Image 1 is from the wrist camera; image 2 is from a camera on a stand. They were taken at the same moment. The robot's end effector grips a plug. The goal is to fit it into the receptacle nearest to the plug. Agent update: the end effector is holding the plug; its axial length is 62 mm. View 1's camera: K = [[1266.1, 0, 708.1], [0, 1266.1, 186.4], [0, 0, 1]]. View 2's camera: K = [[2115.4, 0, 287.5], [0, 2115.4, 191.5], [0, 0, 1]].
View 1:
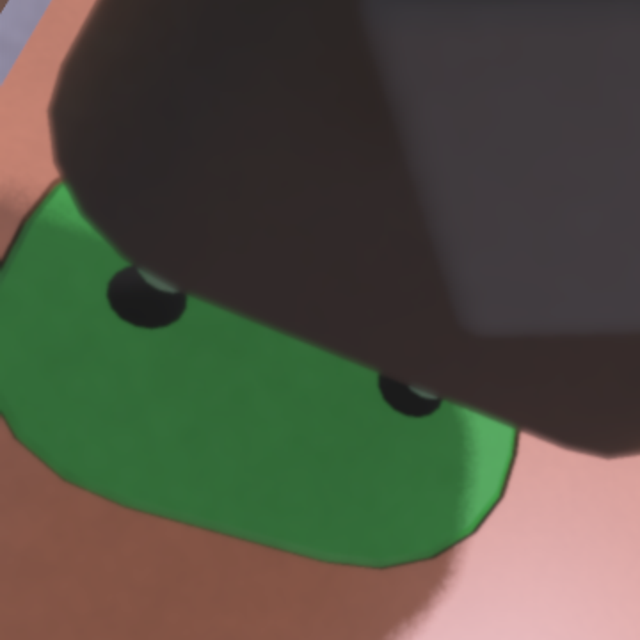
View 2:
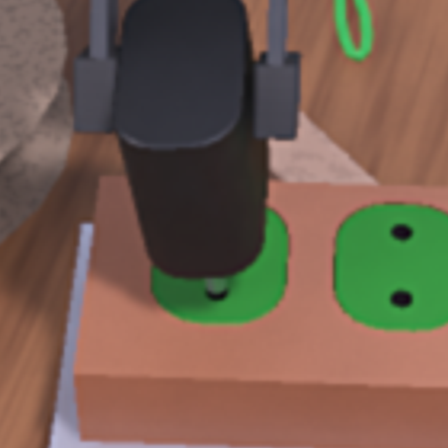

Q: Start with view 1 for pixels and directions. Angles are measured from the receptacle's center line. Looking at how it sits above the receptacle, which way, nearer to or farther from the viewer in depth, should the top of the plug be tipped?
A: Away from the viewer
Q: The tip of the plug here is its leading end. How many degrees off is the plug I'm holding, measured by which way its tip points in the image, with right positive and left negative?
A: -7°
